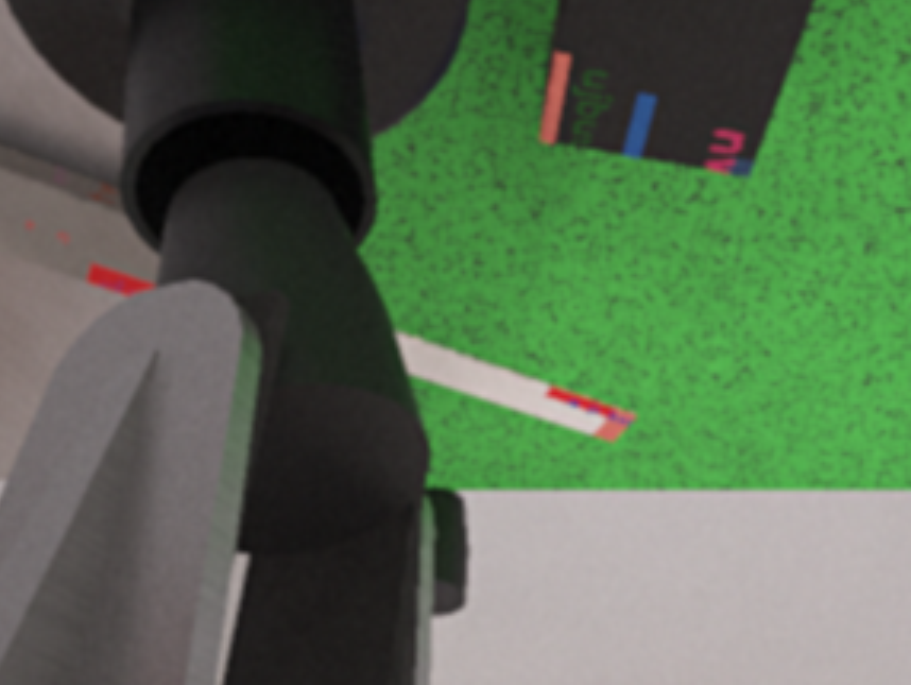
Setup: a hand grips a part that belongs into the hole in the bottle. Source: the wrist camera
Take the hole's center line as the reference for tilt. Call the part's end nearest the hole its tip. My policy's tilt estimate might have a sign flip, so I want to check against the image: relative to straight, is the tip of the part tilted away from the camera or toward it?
The tip is tilted away from the camera.
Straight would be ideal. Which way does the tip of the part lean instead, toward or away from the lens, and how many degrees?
Away from the lens, 3°
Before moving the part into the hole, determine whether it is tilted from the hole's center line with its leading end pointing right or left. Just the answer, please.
Left
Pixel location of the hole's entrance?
[253, 200]
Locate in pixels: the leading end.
[254, 225]
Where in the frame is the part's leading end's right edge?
[337, 223]
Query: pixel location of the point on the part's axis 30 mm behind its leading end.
[285, 410]
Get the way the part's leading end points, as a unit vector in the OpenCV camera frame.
[-0.31, -0.76, 0.57]
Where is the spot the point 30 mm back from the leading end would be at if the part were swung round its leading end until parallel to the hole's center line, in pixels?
[261, 420]
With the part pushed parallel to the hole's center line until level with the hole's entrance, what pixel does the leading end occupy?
[254, 205]
